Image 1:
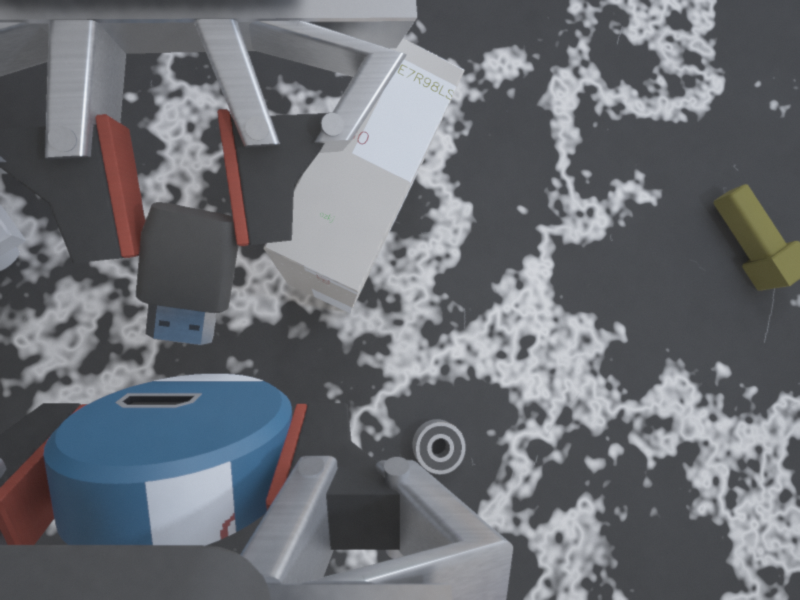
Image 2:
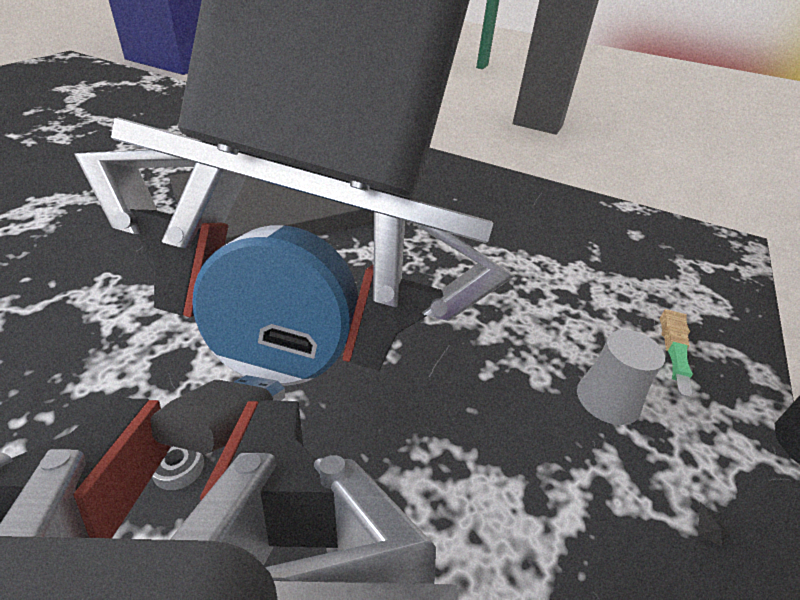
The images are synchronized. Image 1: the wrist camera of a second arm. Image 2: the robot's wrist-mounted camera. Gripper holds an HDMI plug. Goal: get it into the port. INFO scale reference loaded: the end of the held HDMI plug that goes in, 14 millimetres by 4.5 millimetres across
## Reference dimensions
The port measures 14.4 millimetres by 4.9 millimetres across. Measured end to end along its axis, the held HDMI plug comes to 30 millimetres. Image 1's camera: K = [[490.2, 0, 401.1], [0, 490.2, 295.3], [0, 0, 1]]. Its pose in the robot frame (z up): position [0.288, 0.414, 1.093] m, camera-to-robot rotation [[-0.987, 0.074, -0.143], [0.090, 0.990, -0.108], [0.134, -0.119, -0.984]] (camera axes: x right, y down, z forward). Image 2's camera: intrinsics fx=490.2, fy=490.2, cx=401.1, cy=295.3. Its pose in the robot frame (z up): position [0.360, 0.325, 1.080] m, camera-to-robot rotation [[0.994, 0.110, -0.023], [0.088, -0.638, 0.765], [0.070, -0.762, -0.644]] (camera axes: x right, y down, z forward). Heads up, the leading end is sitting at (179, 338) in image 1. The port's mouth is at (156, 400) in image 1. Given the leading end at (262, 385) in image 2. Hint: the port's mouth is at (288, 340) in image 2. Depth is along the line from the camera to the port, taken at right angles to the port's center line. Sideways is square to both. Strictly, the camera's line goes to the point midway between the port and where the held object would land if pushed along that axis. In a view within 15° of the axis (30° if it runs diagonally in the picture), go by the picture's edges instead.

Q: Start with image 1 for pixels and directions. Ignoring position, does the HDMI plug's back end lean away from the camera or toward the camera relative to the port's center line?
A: toward

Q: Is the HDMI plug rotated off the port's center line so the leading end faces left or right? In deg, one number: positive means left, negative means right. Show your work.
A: Leading end at (179, 338)
20 mm back along its center line: (189, 255)
If it were straight, that would be at (170, 250)
The difference has a component of 17.6 px right
At about 5.03 px/mm, that's 17.6 / 5.03 = 3.5 mm
Its back end leans asin(3.5 / 20) = 10° that way, so its leading end points left
Final answer: +10

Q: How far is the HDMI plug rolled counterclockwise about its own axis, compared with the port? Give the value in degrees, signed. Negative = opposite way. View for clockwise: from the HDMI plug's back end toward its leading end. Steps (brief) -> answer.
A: Across its leading end, its midline runs from (145, 334) to (211, 342)
Matched to the port, that would run from (148, 330) to (209, 345)
So it's rolled about 14° counterclockwise
Final answer: +14

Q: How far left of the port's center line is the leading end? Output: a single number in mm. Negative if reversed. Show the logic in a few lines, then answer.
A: Leading end at (179, 338), port at (156, 400)
Gap along the axis ≈ 11.2 mm
Pushed straight in, it lands at (183, 384)
Its miss has a component of 28.4 px right
Scale that way ≈ 4.98 px/mm
Offset = 28.4 / 4.98 = 5.7 mm
Final answer: -5.7

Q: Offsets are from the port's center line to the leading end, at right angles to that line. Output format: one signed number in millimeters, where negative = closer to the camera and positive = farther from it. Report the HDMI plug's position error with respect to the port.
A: 7.2
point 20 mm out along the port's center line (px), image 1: (146, 310)
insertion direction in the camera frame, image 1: [0.00, 0.98, 0.21]
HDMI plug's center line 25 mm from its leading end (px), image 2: (196, 424)
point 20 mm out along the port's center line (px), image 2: (261, 375)
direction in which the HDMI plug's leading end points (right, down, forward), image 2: [0.31, -0.17, 0.93]
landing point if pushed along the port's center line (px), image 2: (276, 365)

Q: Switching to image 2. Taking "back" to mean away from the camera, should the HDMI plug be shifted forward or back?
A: forward

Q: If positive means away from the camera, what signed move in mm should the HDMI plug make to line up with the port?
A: -9.0 mm
